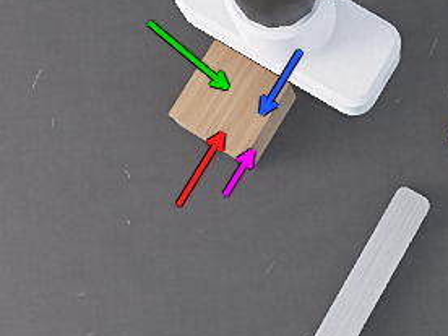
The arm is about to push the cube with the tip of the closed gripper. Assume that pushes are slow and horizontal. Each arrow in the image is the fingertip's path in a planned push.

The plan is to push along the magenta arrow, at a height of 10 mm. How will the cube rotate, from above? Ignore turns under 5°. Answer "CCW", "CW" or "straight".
CCW
